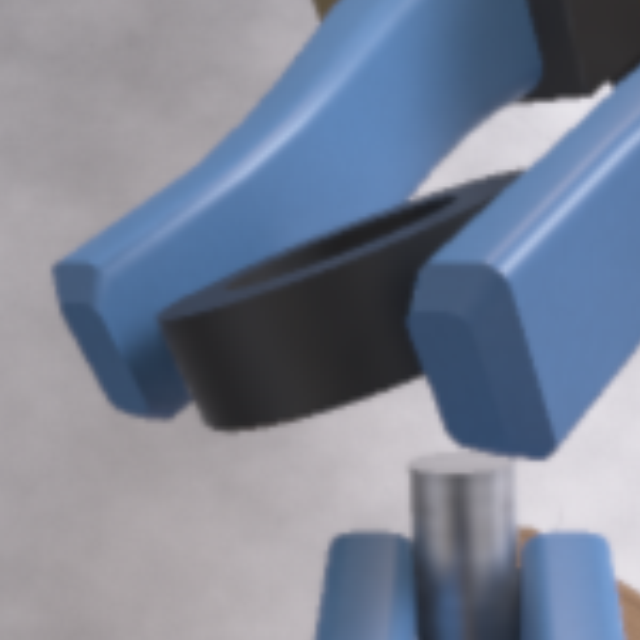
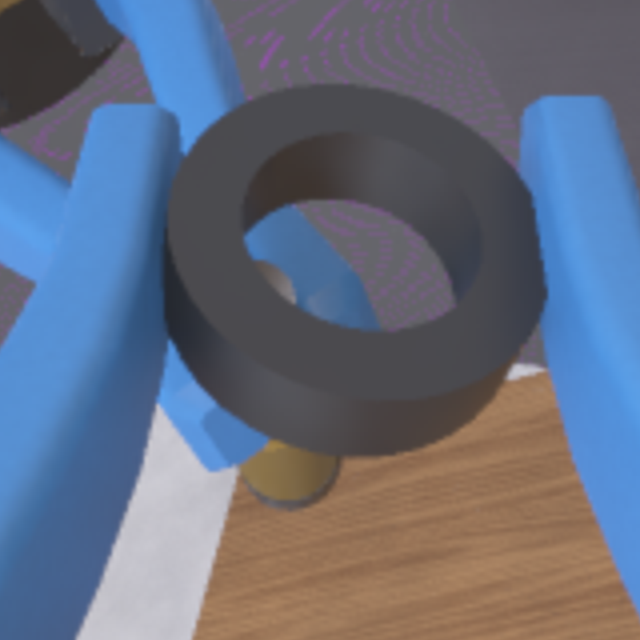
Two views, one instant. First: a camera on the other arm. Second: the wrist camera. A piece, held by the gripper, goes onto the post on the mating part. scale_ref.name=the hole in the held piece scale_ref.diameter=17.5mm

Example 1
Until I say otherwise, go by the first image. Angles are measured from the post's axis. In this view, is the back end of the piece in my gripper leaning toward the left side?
Yes

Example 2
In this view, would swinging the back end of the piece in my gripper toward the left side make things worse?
Yes

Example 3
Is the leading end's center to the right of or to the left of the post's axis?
Left

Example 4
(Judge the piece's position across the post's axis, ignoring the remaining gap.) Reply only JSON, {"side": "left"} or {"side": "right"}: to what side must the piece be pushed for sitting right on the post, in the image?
{"side": "right"}

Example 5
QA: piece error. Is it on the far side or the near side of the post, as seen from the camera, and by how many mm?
Far side, 6.1 mm

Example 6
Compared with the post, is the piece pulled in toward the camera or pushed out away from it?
Pushed out

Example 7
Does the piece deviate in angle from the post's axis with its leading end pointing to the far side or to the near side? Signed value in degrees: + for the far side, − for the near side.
4

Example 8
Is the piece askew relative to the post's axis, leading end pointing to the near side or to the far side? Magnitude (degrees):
Far side, 4°
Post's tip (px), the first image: [462, 461]
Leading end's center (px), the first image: [384, 351]
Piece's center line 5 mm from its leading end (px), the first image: [358, 285]
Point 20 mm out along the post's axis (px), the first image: [450, 159]
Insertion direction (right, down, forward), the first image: [0.04, 0.96, 0.28]
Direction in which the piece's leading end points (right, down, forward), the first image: [0.34, 0.87, 0.34]
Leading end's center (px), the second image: [342, 289]
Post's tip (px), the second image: [249, 301]
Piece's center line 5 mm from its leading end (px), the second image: [355, 251]
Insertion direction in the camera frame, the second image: [0.00, 0.47, 0.88]
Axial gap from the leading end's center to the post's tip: 7.1 mm
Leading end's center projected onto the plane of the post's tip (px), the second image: [344, 318]
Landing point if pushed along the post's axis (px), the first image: [389, 448]

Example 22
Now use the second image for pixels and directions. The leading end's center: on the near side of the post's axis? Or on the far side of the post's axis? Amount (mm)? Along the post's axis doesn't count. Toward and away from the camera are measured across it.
Near side, 2.8 mm

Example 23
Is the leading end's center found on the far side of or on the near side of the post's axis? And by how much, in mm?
Near side, 2.8 mm

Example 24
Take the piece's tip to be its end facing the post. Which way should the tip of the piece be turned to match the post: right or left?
Right
